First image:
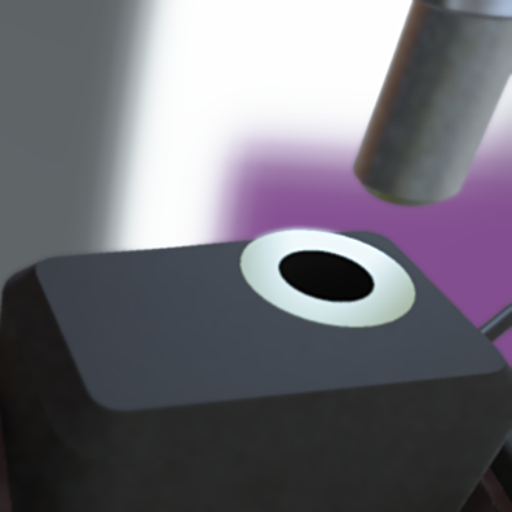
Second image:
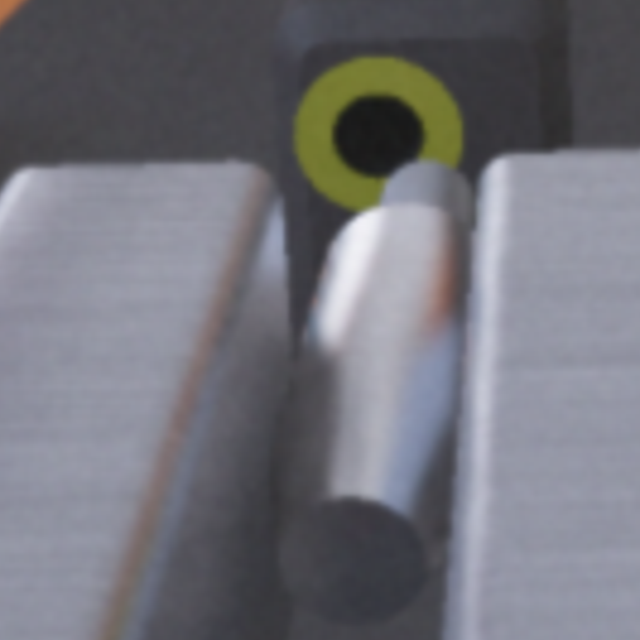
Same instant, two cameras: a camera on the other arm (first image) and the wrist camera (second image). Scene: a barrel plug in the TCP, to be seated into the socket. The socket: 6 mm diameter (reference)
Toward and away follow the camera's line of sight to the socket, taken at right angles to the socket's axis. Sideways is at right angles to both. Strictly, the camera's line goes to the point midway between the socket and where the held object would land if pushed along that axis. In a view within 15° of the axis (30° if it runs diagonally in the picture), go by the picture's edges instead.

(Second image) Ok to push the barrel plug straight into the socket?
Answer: Not yet. Move the barrel plug 3.7 mm left. Then push it straight in.
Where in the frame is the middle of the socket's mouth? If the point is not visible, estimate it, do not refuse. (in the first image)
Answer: [325, 275]
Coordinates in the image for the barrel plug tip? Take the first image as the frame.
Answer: [400, 189]
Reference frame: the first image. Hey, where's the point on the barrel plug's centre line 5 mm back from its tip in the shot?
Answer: [434, 103]
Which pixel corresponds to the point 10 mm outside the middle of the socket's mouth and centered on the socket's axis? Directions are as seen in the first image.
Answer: [381, 133]
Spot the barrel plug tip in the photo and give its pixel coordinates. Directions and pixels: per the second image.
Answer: [429, 198]
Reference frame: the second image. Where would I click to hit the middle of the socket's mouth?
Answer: [378, 136]
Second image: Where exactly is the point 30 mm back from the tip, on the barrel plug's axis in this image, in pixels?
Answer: [368, 486]
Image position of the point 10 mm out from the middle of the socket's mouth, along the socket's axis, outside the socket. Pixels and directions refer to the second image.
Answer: [364, 204]
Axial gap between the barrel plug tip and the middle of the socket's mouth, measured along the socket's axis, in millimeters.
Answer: 8.5 mm
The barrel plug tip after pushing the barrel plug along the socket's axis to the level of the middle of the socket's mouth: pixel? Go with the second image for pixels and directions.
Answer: [437, 140]
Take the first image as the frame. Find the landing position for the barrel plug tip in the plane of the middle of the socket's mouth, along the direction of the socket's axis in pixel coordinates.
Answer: [348, 311]
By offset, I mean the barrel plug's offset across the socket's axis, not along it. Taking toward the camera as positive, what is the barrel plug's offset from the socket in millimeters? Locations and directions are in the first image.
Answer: 3.1 mm
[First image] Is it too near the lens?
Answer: Yes
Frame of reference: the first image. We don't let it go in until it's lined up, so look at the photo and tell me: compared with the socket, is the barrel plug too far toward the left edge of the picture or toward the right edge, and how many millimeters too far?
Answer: Toward the right edge, 2.1 mm
